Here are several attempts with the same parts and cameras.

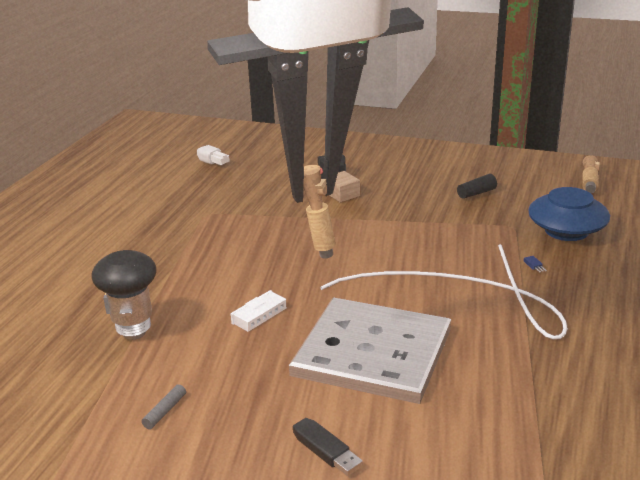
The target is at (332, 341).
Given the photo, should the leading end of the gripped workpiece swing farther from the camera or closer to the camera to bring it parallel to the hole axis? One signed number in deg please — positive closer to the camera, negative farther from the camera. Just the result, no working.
+0.3
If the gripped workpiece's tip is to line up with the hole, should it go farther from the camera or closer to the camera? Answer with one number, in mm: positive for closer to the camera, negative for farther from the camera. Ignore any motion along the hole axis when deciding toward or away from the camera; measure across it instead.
+3.2

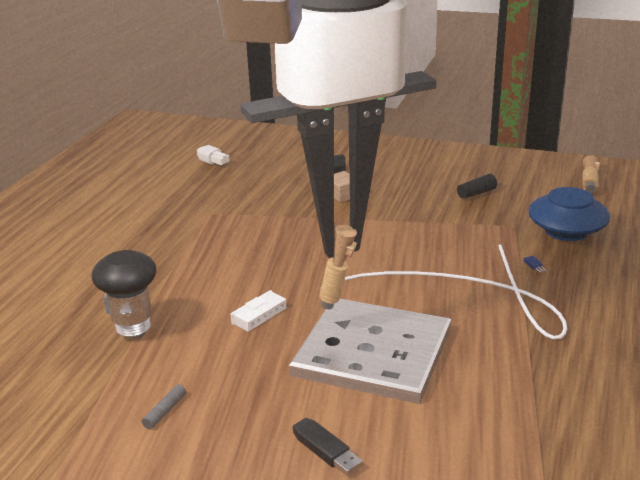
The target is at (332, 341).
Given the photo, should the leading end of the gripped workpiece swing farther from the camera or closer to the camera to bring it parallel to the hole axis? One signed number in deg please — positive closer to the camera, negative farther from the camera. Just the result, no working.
+3.6
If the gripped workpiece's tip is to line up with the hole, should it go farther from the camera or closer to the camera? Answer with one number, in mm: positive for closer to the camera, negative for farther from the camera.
+13.2

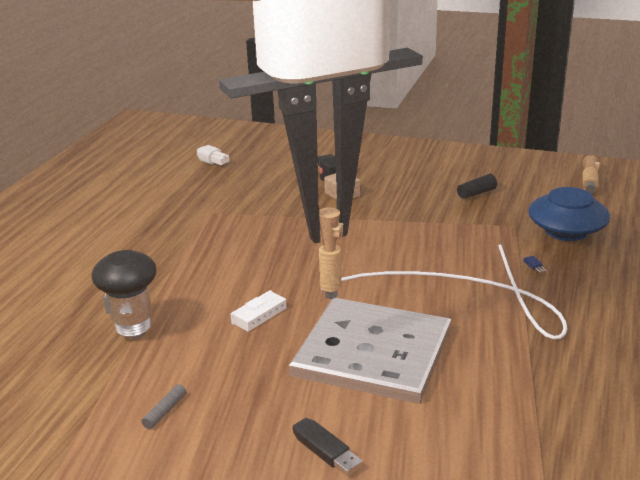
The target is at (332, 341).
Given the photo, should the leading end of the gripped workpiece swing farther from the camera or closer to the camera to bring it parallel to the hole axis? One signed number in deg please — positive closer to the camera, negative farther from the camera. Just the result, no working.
0.0
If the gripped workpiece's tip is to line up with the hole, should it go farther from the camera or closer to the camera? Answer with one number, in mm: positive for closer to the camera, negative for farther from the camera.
0.0

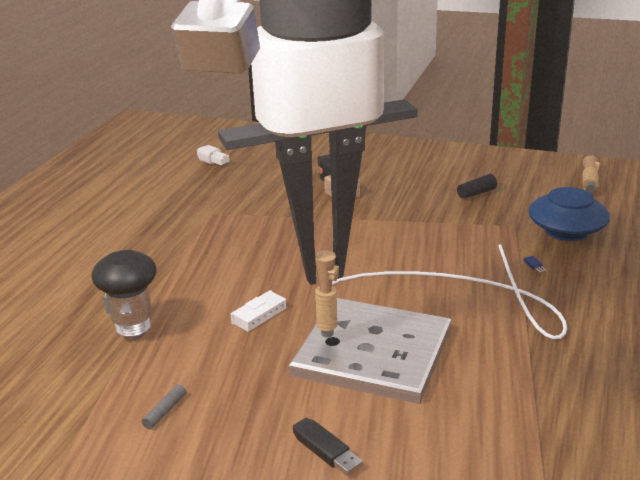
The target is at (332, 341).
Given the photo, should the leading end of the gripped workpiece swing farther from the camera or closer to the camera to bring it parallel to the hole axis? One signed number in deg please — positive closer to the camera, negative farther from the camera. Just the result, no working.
0.0
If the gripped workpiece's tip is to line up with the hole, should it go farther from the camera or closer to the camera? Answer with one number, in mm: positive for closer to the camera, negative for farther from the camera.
+1.5

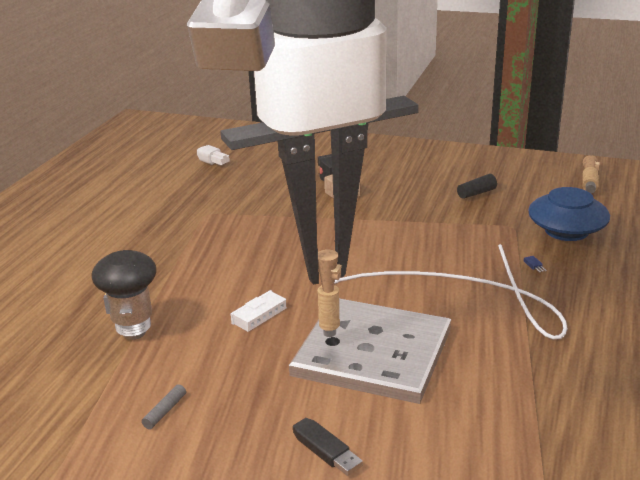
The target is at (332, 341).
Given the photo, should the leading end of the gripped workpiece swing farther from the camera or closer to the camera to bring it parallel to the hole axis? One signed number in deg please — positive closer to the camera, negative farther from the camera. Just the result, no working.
0.0
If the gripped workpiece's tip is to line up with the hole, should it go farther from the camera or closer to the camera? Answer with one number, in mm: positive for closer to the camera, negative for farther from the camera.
-1.5

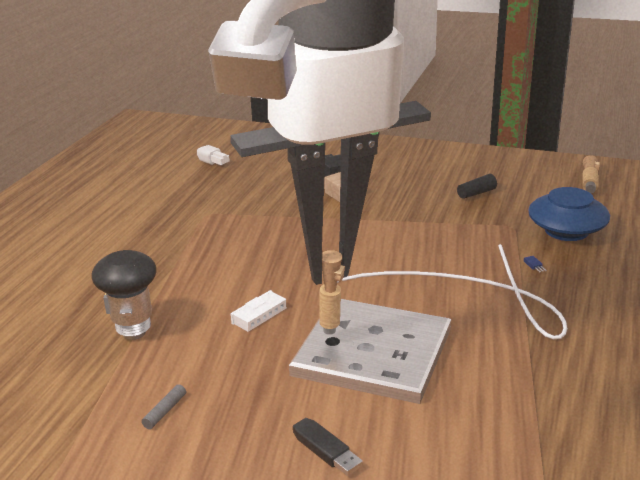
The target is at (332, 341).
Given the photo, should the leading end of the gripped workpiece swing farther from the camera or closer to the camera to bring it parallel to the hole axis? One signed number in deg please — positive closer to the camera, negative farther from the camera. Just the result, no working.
+4.5
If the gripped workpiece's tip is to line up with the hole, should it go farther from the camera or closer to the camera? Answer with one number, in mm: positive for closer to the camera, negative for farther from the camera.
+1.9

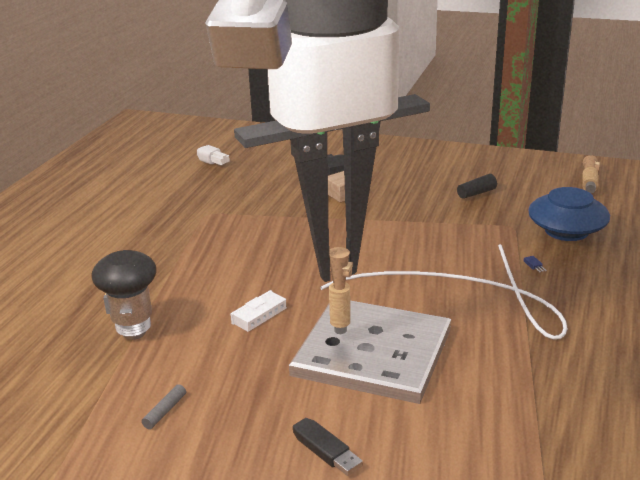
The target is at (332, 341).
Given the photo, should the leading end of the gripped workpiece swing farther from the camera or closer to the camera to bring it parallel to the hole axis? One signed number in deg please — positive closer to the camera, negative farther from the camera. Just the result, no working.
0.0
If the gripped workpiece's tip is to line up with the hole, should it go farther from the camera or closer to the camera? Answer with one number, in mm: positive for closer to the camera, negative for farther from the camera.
+2.6

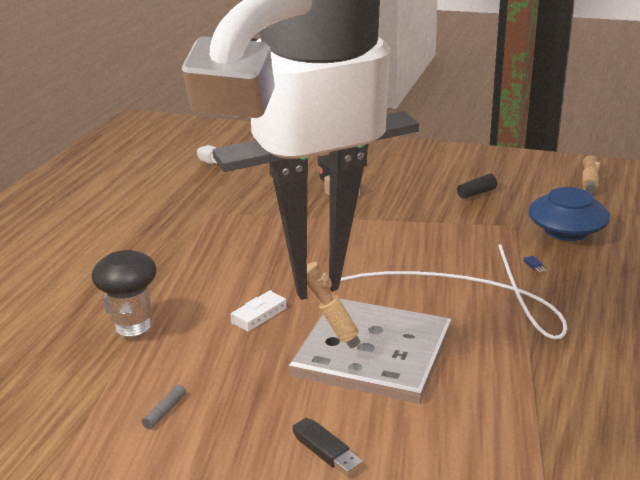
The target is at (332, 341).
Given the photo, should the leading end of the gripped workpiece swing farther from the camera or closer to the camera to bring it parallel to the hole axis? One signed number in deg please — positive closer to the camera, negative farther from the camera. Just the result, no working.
-8.9
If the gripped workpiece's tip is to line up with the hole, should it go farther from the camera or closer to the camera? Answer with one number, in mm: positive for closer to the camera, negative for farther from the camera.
-20.4
